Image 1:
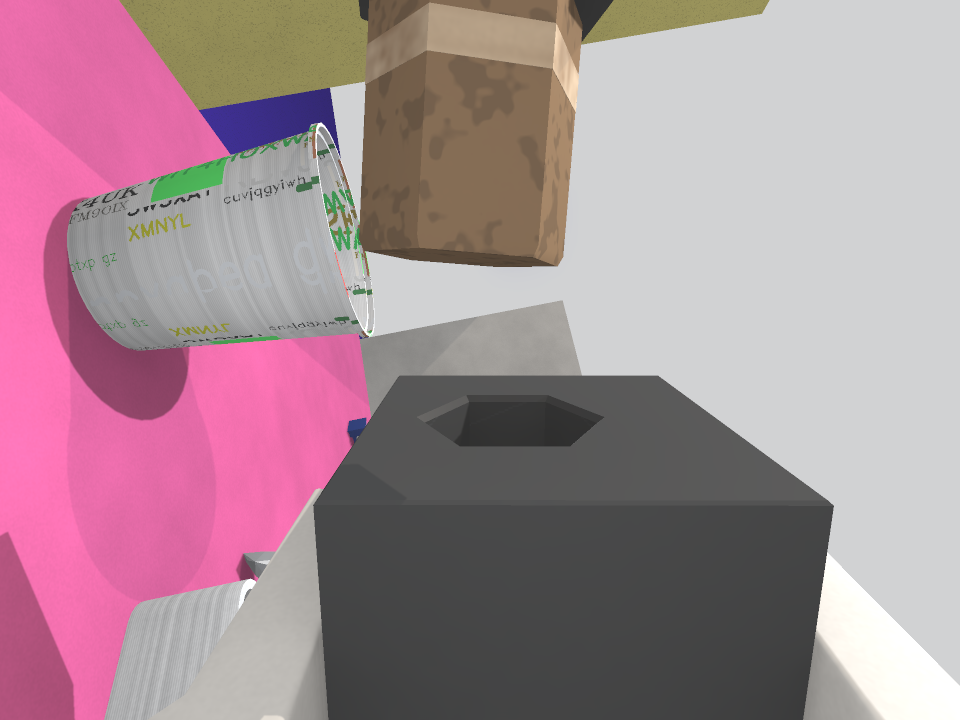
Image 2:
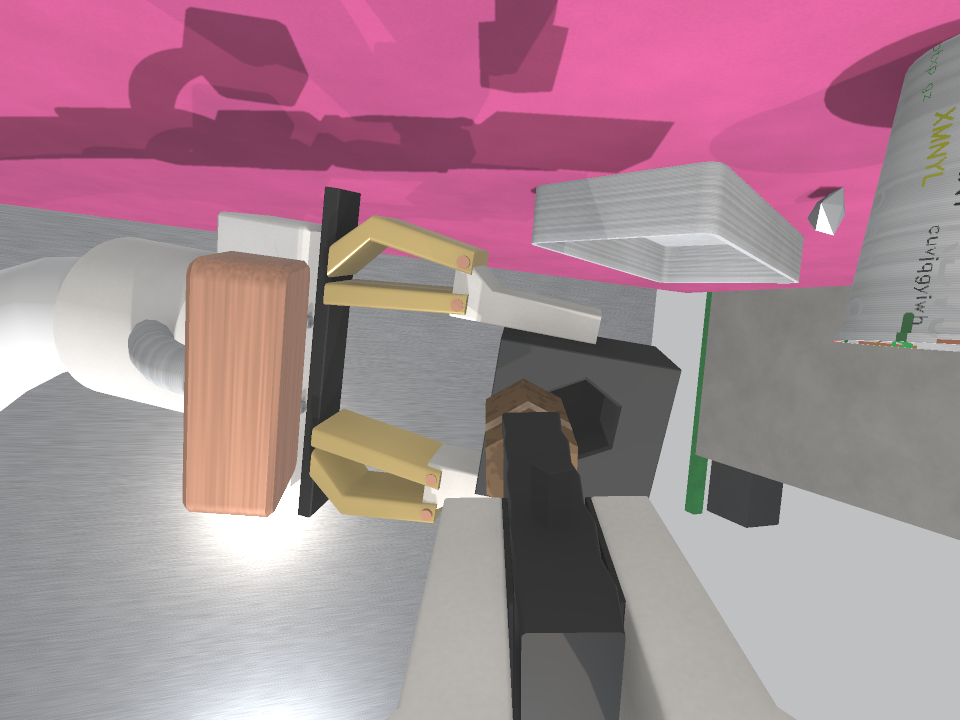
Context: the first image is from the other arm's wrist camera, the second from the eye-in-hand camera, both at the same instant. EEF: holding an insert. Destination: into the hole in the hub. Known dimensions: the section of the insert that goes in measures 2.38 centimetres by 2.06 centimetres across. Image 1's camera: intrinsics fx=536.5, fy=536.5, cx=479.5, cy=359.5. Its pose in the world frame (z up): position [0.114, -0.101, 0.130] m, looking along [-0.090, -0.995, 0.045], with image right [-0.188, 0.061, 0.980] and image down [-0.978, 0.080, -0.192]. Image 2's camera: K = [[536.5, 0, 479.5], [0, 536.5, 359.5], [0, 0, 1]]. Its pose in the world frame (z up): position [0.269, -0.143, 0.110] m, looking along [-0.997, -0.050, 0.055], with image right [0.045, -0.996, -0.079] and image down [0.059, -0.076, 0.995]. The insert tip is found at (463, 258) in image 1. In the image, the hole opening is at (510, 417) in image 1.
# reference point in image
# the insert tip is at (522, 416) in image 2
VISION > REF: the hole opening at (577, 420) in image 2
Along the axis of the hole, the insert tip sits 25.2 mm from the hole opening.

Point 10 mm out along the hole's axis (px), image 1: (511, 355)
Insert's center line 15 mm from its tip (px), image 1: (472, 124)
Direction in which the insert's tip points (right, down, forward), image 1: [-0.07, 0.99, 0.11]
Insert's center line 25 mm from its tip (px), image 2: (529, 459)
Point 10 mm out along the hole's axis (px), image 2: (580, 431)
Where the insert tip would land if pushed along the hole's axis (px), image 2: (524, 391)
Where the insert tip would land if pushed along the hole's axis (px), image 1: (465, 463)
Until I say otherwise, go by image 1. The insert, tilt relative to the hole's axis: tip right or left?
Left
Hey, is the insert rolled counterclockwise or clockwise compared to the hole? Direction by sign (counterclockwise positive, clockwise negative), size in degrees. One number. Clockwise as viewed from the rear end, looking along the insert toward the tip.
+10
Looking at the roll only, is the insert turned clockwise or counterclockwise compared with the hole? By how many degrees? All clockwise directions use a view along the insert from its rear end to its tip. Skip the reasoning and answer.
10° counterclockwise
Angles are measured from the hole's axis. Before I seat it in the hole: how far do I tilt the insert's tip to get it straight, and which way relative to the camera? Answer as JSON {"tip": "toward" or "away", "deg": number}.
{"tip": "away", "deg": 6}
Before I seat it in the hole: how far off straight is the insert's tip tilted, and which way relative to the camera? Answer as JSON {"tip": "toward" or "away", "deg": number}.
{"tip": "toward", "deg": 6}
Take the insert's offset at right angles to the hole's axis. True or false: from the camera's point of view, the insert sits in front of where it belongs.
True
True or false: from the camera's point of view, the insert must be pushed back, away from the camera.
True
